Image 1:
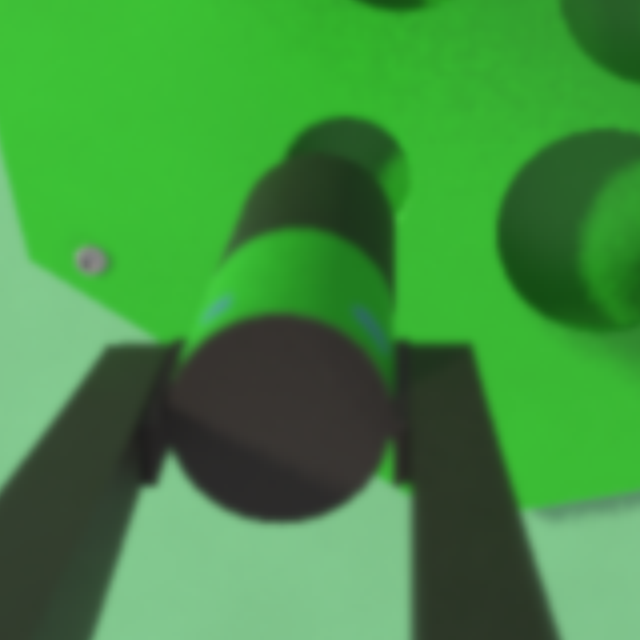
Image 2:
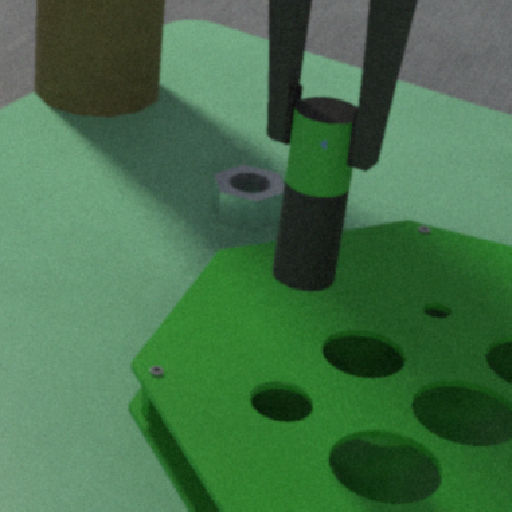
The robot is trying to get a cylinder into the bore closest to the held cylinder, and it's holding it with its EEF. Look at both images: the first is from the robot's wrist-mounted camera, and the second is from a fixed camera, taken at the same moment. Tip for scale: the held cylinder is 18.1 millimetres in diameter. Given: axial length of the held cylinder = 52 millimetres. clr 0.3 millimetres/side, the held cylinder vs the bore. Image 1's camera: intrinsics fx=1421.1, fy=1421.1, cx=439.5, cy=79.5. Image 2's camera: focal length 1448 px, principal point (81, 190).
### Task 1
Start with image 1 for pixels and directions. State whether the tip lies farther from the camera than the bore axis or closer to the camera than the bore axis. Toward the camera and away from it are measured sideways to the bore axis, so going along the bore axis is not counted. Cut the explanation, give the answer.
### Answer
Closer

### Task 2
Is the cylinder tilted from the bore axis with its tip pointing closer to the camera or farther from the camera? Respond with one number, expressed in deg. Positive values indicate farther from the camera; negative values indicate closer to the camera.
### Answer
+2

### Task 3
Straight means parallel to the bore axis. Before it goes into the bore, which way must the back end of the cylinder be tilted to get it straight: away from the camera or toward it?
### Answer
The back end must be tilted 2° away from the camera.
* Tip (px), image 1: (317, 228)
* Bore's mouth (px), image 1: (346, 180)
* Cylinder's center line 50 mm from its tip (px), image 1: (282, 407)
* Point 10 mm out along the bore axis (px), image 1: (343, 201)
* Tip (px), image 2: (303, 274)
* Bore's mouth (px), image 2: (282, 400)
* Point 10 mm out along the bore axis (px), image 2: (285, 373)
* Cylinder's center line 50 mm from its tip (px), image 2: (327, 117)
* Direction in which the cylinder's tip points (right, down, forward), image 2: [-0.06, 0.88, 0.46]
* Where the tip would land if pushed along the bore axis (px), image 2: (288, 388)
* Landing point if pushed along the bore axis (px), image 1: (335, 135)

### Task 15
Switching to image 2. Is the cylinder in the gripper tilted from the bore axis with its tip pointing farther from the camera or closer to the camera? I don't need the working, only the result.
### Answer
Closer
